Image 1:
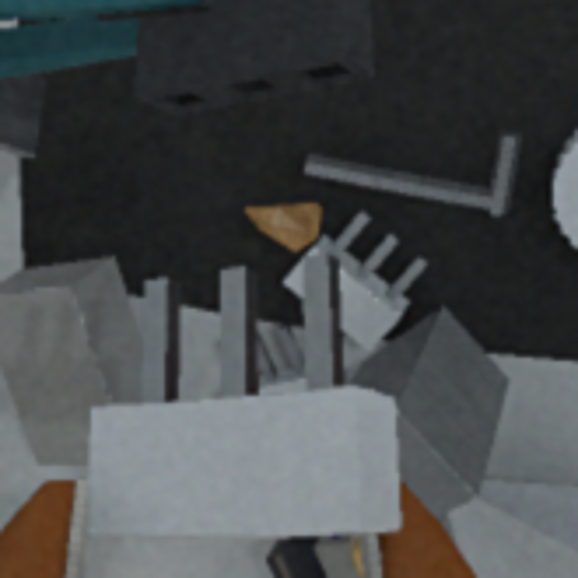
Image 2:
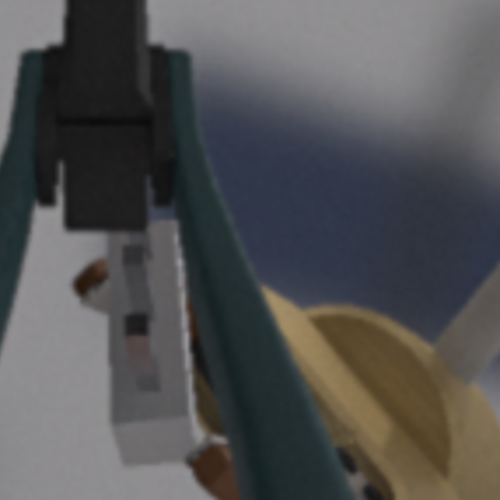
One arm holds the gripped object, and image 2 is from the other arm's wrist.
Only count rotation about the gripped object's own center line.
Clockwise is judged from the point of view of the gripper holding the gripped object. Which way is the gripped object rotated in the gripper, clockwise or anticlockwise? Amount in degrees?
Anticlockwise, 30°

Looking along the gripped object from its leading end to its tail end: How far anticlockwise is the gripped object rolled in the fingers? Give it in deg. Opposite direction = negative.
-30

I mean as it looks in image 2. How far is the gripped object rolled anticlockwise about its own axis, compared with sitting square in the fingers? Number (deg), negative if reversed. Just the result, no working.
-30

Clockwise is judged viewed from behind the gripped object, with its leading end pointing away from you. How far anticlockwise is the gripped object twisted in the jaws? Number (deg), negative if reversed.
30
